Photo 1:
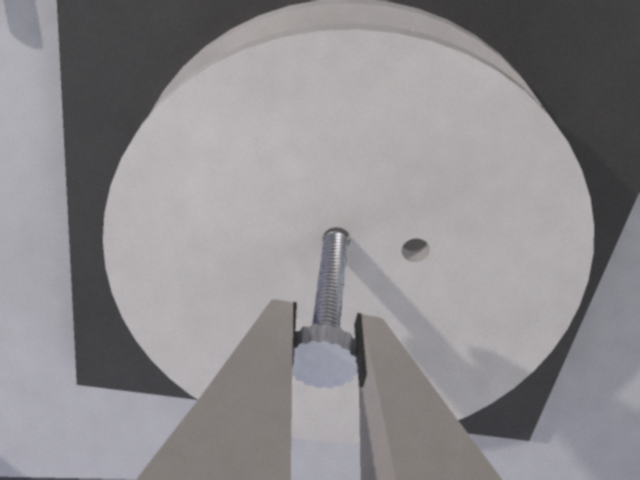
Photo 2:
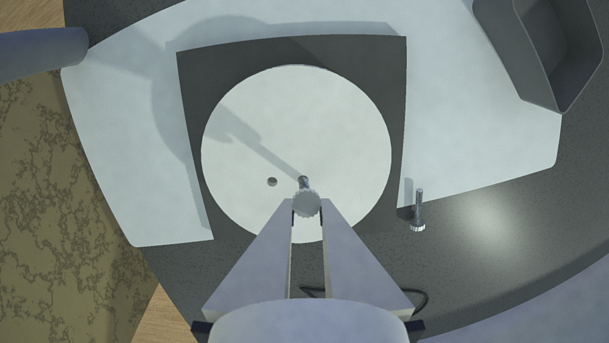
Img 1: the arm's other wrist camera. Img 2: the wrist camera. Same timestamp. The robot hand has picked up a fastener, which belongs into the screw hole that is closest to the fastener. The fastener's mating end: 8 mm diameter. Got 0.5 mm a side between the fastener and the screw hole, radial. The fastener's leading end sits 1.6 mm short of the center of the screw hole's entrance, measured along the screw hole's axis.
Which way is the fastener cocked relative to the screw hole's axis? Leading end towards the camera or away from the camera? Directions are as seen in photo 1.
Towards
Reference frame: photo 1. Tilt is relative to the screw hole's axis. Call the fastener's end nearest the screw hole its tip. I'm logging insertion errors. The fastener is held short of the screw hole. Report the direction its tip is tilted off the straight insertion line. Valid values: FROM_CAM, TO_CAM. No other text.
TO_CAM
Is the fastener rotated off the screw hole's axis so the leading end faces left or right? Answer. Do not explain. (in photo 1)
Right
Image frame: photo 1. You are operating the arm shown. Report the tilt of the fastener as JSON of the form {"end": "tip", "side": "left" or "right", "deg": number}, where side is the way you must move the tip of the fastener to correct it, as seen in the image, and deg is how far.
{"end": "tip", "side": "left", "deg": 3.8}
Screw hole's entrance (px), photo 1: (336, 239)
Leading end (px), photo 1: (335, 240)
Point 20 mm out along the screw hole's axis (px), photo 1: (336, 275)
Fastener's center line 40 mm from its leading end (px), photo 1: (325, 336)
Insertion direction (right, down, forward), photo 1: [0.02, -0.52, 0.85]
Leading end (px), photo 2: (303, 181)
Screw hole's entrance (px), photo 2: (303, 180)
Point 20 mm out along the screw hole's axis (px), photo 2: (303, 192)
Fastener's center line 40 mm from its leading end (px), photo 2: (305, 199)
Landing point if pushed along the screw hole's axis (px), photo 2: (303, 180)
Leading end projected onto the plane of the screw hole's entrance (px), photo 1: (335, 237)
